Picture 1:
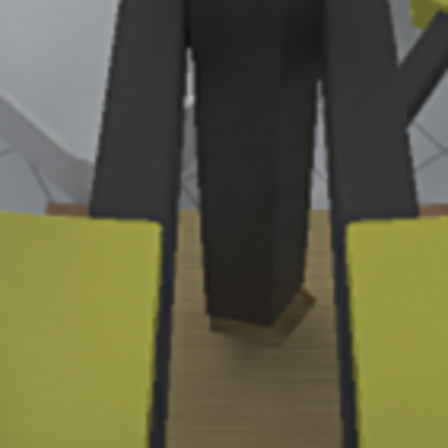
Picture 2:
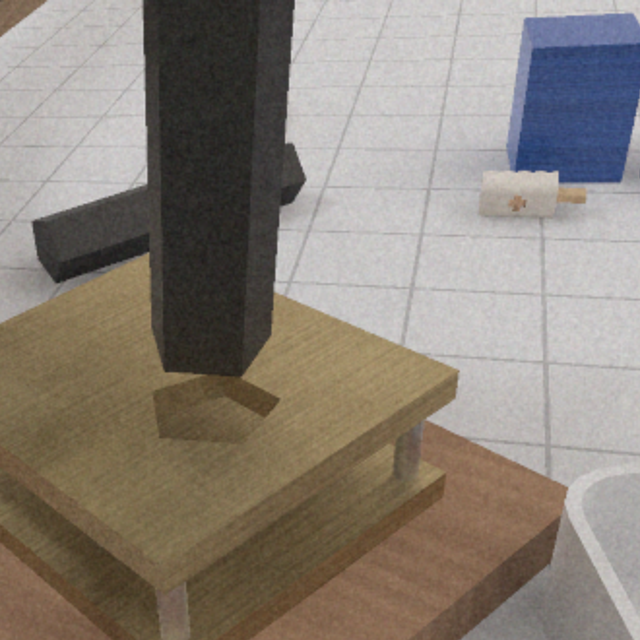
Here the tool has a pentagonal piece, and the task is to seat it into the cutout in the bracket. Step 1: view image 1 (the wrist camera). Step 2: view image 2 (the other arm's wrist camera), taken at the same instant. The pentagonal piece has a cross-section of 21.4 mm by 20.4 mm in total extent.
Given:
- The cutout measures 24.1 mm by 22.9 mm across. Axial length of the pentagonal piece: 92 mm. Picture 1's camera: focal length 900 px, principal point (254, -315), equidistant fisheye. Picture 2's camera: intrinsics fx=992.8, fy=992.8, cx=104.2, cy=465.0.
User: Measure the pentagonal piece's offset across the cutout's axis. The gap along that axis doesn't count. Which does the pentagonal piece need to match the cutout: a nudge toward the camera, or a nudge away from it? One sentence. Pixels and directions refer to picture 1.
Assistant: It needs a nudge away from the camera.
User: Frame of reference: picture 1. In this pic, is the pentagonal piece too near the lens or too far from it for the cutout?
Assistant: Too near
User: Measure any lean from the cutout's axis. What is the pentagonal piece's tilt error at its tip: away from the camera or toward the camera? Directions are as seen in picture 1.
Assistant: The tip is off by 6° toward the camera.
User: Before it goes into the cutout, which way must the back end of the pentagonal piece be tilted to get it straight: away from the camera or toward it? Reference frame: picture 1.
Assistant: The back end must be tilted 6° toward the camera.
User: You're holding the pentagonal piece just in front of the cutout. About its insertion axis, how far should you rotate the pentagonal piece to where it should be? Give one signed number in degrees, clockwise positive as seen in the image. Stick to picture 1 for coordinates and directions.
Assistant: +4°
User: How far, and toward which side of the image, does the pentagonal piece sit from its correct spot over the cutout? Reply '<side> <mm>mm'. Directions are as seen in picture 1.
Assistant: left 1.9mm
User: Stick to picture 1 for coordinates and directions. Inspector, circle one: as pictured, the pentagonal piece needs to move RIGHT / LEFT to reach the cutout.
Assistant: Right
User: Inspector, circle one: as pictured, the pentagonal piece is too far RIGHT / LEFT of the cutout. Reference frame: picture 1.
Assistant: Left
